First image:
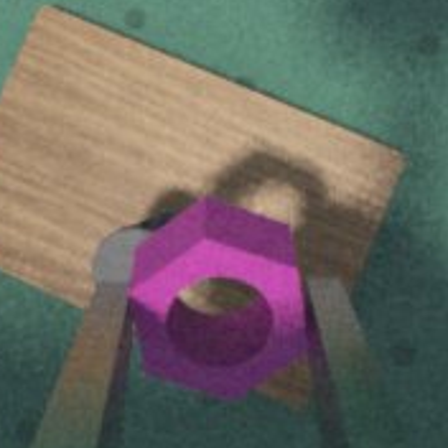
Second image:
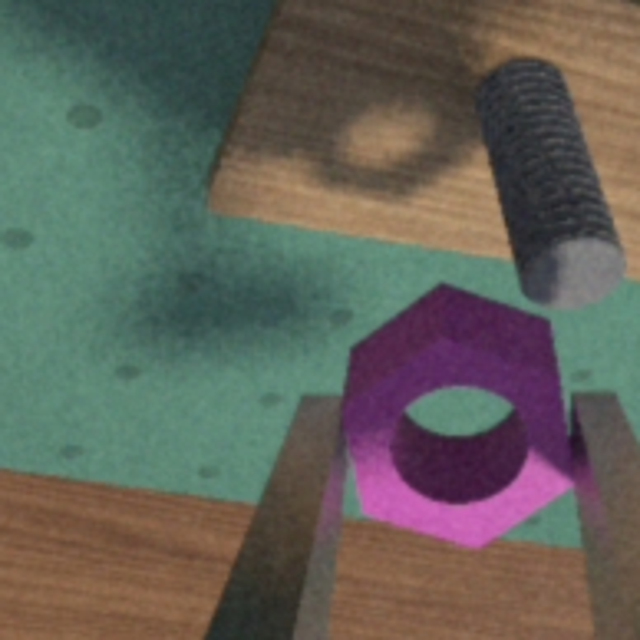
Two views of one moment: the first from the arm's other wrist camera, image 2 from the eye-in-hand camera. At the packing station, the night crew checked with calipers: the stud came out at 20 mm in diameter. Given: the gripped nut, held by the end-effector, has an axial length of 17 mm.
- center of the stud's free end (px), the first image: (130, 269)
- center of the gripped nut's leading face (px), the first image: (219, 273)
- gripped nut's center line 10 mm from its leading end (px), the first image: (219, 301)
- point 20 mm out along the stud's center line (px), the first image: (107, 283)
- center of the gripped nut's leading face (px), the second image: (458, 381)
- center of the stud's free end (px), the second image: (574, 277)
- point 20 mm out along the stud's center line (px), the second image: (602, 375)
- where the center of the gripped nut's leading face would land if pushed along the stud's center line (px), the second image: (444, 300)
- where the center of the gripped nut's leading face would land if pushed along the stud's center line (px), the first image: (228, 262)

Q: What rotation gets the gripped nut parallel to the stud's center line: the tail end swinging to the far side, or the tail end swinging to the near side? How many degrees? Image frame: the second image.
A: 26 degrees to the far side

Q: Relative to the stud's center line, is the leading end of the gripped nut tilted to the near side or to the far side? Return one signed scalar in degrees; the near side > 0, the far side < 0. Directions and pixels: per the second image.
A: -26

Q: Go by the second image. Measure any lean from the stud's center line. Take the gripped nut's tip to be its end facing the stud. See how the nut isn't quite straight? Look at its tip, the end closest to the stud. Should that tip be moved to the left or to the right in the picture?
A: Left

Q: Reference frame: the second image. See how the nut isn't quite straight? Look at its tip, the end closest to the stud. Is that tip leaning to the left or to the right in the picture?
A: Right

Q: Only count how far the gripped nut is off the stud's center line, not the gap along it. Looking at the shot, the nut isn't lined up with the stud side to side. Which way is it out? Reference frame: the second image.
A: Left

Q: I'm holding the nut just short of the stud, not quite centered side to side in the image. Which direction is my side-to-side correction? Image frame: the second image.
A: Rightward.
